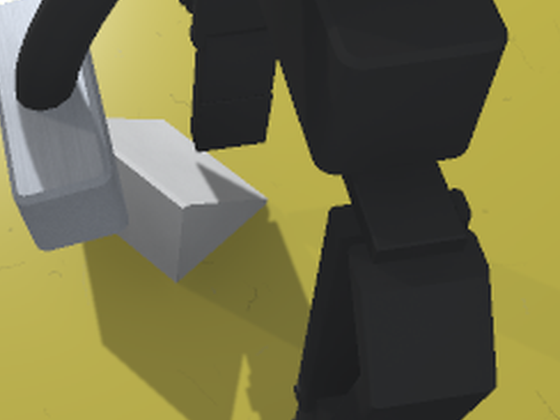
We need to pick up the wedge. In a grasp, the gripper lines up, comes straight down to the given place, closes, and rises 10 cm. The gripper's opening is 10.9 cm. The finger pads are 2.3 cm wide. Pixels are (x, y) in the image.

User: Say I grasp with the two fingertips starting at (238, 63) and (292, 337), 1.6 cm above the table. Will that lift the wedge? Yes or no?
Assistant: No
